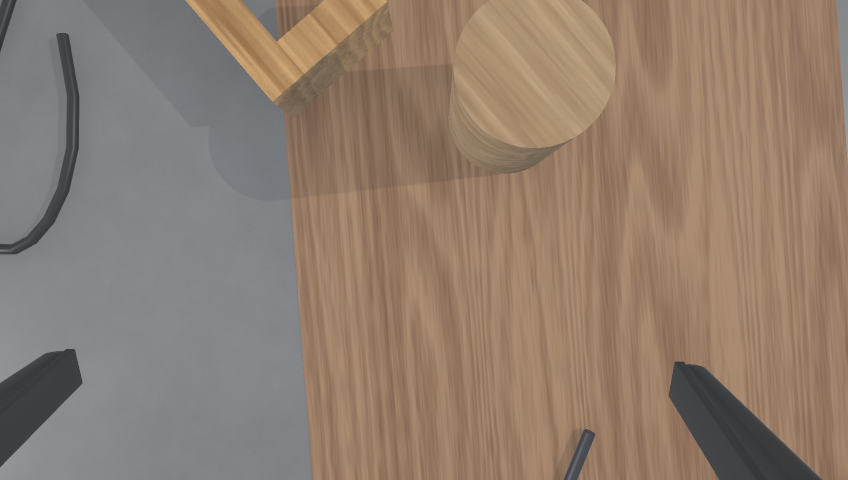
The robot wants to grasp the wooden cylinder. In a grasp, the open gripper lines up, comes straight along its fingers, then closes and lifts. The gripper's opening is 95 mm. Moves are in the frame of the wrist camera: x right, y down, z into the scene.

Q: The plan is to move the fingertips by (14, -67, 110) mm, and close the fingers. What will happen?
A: A finger hits the wooden cylinder on the way in.

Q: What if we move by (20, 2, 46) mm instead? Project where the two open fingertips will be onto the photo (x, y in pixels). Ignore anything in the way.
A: (273, 334) and (672, 342)

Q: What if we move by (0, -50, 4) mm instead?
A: (92, 63) and (661, 68)

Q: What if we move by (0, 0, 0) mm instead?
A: (81, 365) and (671, 378)

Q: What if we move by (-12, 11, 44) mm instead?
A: (138, 370) and (539, 379)

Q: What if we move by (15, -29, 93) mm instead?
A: (296, 213) and (595, 218)

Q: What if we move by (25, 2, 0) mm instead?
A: (236, 375) and (830, 388)

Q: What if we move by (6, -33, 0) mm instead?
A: (115, 164) and (706, 172)
